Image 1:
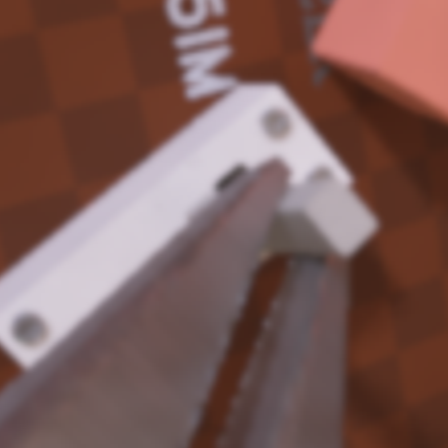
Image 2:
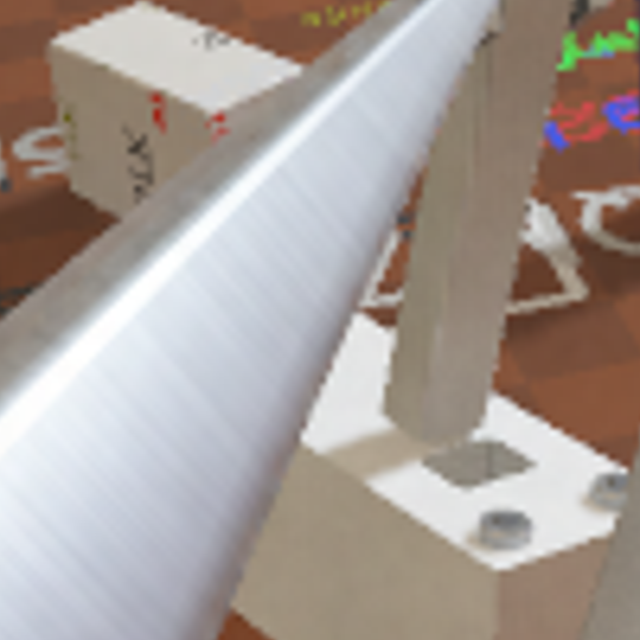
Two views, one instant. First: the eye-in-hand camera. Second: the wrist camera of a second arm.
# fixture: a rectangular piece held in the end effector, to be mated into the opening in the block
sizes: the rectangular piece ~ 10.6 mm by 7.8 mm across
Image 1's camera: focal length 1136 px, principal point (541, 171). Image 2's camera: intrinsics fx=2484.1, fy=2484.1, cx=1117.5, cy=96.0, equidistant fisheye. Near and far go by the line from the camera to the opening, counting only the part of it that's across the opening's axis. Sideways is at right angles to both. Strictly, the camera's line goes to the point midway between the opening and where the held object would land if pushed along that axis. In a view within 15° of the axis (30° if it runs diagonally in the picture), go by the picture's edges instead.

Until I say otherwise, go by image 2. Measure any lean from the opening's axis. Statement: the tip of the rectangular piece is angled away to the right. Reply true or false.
false
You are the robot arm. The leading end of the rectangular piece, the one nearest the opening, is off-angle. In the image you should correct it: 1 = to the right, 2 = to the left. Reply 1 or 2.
1
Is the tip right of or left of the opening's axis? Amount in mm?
5.7 mm left
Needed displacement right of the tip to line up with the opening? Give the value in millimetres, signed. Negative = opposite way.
+5.7
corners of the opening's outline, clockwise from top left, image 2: (414, 460), (493, 436), (542, 466), (462, 491)
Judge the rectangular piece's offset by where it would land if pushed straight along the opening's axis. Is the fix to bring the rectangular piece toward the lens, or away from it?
Toward the lens, 6.8 mm.
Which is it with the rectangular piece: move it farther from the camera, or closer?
Move it closer to the camera, 6.8 mm.
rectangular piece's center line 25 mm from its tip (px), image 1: (248, 219)
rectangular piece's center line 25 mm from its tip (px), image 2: (470, 223)
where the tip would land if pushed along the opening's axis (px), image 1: (211, 220)
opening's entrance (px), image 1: (243, 193)
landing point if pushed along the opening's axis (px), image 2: (431, 433)
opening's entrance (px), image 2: (478, 463)
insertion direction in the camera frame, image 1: [-0.50, -0.07, 0.86]
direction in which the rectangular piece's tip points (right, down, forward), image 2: [-0.27, 0.93, 0.26]
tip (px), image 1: (213, 221)
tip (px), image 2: (431, 419)
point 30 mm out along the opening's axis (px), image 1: (286, 207)
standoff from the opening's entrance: 1.9 mm
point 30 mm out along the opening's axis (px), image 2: (495, 218)
